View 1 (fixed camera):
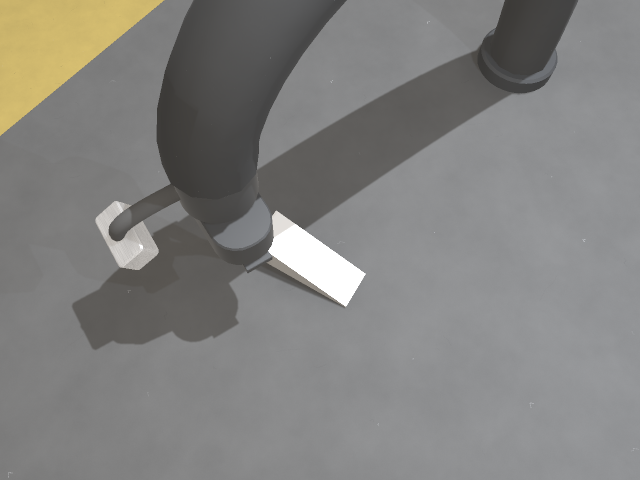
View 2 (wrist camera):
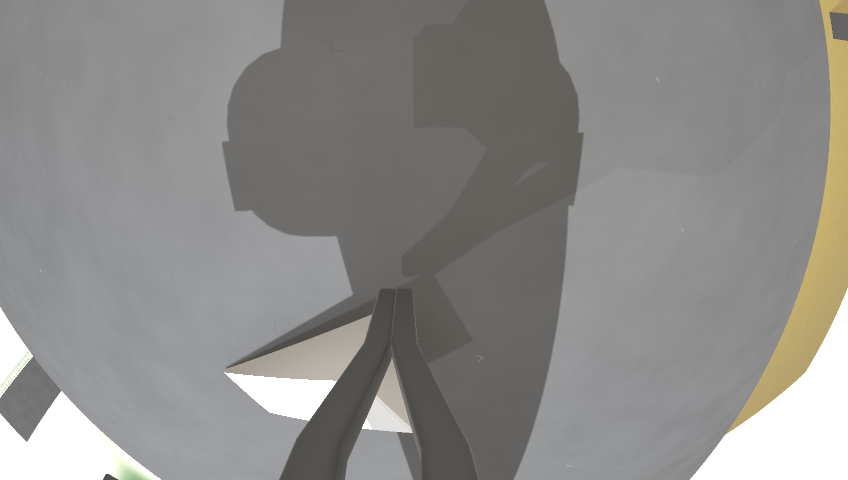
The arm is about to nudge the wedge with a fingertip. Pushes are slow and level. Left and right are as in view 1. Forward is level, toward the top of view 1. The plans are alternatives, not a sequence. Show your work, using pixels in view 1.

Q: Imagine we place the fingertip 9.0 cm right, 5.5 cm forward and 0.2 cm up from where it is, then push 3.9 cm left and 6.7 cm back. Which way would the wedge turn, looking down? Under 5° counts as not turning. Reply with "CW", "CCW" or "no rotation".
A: Center of mass: [298, 254]
Path: [324, 202] to [285, 262]
Looking along the push, its line passes 0.6 cm right of the center of mass.
Pushing on the right turns it counterclockwise.
Answer: CCW

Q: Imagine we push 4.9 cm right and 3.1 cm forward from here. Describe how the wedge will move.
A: Center of mass: [298, 254]
Path: [234, 251] to [284, 223]
Looking along the push, its line passes 3.6 cm left of the center of mass.
Pushing on the left turns it clockwise.
Answer: It slides, and turns clockwise by about 15° (seen from above).
